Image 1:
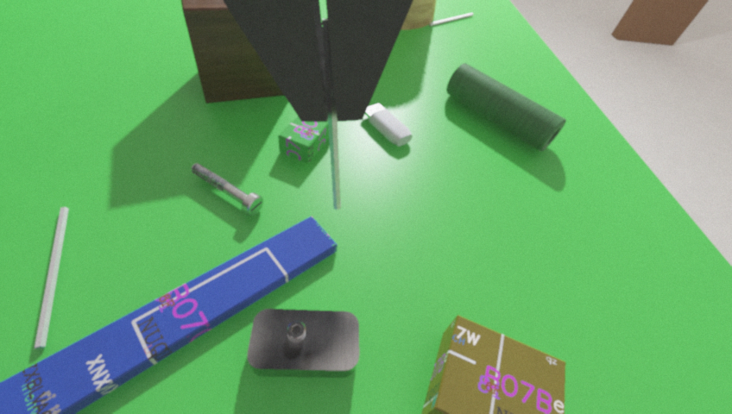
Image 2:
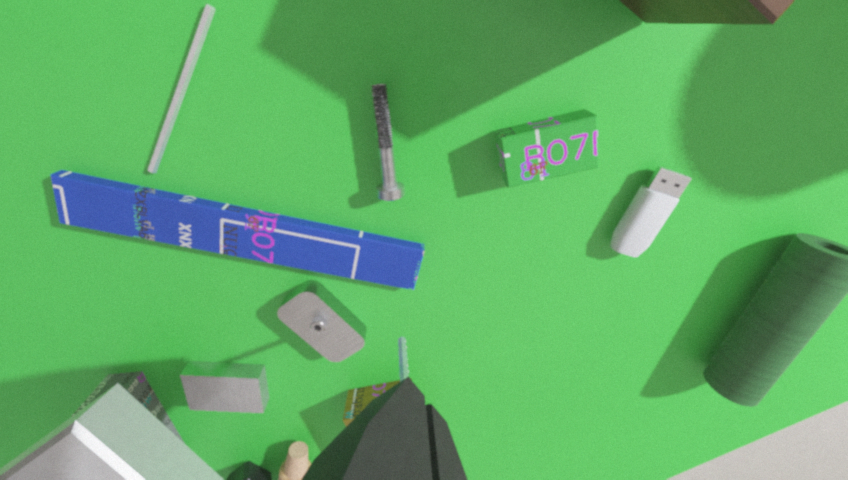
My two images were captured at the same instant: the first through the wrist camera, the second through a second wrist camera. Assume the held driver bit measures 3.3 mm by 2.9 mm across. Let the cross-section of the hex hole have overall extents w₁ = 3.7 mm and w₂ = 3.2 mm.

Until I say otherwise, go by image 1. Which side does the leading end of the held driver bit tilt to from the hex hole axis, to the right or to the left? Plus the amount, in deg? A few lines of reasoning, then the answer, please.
Leading end at (337, 207)
50 mm back along its center line: (330, 84)
If it were straight, that would be at (348, 99)
The difference has a component of 17.5 px to the left
At about 3.34 px/mm, that's 17.5 / 3.34 = 5.2 mm
Its back end leans asin(5.2 / 50) = 6° that way, so its leading end points to the right
Answer: 6° right
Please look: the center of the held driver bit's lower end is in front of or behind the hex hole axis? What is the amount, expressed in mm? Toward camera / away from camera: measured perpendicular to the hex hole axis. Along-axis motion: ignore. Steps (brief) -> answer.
Image 1: leading end at (337, 207), hex hole at (296, 329)
Image 2: leading end at (401, 340), hex hole at (317, 327)
Let g be the gap along the axis, d the offset away from image 1's camera, and s the offset to the right in image 1
s ≈ 13.6 mm
In image 1 it looks 44.0 mm out along the axis: 0.36 g + 0.93 d - 0.12 s = 44.0
In image 2 it looks -3.9 mm out along the axis: 0.67 g - 0.64 d + 0.38 s = -3.9
Solving: g = 24.3 mm, d = 39.6 mm
Answer: 39.6 mm behind
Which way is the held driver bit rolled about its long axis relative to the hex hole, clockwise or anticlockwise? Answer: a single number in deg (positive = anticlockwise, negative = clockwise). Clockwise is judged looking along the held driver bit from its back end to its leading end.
-2
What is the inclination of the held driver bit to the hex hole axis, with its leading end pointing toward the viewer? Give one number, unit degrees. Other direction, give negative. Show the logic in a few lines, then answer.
If it were straight, the held driver bit would be seen about 40° from end-on
It's seen about 50° from end-on
Its back end leans 50 - 40 = 10° away from the viewer, so its leading end points toward the viewer
Answer: 10
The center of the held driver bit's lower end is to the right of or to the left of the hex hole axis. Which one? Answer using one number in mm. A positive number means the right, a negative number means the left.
13.6
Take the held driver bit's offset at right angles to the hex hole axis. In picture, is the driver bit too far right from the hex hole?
Yes
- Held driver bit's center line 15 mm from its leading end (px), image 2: (403, 362)
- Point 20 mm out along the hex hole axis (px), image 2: (307, 360)
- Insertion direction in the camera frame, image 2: [-0.01, -0.47, 0.88]
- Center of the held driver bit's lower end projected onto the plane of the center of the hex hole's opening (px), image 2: (403, 301)
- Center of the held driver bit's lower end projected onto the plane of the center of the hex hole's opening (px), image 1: (333, 242)
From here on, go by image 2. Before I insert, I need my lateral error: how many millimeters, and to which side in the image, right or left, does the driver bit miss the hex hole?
35.3 mm, right
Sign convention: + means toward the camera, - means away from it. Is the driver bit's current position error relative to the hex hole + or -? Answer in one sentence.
The error is +.
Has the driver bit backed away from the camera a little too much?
No
